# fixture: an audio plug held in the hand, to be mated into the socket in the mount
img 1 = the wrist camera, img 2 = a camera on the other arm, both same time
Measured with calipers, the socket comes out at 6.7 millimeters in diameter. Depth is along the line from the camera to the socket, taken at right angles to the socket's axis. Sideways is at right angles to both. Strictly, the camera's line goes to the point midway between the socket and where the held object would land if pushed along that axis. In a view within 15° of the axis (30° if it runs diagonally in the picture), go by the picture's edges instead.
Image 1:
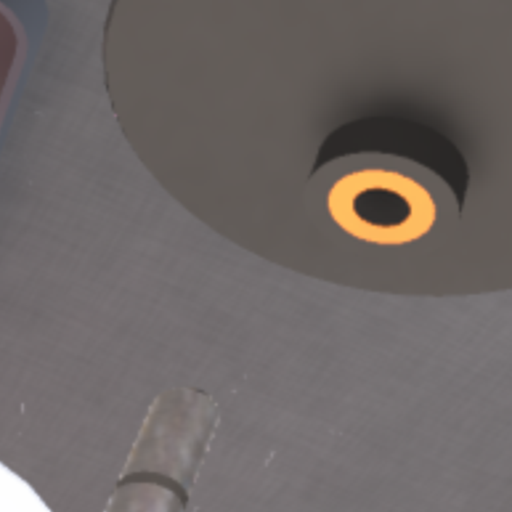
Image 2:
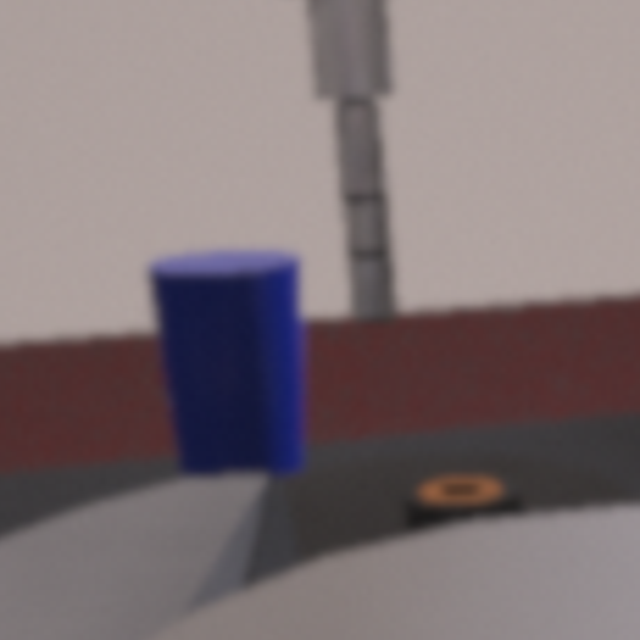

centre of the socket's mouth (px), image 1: [381, 207]
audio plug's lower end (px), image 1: [190, 402]
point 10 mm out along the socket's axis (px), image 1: [358, 283]
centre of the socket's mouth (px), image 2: [460, 490]
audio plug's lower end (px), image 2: [376, 321]
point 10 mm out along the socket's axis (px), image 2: [458, 424]
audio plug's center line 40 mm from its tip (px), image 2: [348, 19]
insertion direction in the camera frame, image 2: [0.03, 0.95, 0.32]
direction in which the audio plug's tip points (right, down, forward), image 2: [0.07, 0.96, 0.27]
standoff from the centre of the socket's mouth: 0.027 m
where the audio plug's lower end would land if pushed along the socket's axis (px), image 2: [387, 502]
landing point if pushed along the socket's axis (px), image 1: [280, 179]
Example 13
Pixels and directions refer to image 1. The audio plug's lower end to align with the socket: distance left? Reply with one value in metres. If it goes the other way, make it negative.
-0.012
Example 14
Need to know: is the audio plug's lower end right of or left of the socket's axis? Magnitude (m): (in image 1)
left, 0.012 m
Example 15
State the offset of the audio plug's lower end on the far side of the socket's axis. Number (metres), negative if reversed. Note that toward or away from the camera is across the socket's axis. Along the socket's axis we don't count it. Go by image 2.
-0.005
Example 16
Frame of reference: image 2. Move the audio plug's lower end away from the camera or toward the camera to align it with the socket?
away
